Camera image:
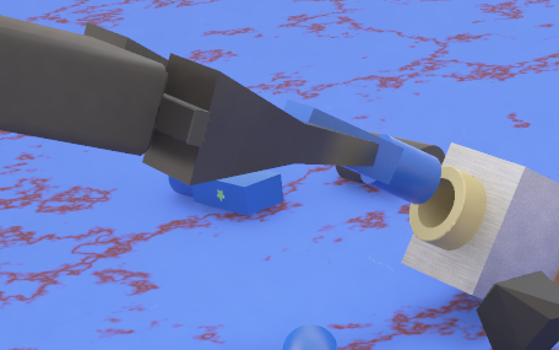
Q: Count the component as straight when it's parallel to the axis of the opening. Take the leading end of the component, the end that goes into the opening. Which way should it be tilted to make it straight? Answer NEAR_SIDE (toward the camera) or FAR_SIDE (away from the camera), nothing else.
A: FAR_SIDE

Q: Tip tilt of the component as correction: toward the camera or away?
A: As correction, the tip should be tilted 8.0° away from the camera.

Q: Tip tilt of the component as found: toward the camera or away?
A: As found, the tip is tilted 8.0° toward the camera.

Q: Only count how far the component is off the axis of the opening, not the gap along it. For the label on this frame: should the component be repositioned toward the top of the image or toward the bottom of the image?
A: Bottom

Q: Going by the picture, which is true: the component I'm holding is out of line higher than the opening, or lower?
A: higher

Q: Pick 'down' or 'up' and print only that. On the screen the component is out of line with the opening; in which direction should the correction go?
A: down

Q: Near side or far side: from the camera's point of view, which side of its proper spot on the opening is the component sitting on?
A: Far side

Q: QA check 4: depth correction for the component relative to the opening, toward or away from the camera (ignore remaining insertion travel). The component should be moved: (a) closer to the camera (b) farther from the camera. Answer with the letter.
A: a

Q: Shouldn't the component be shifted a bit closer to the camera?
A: Yes
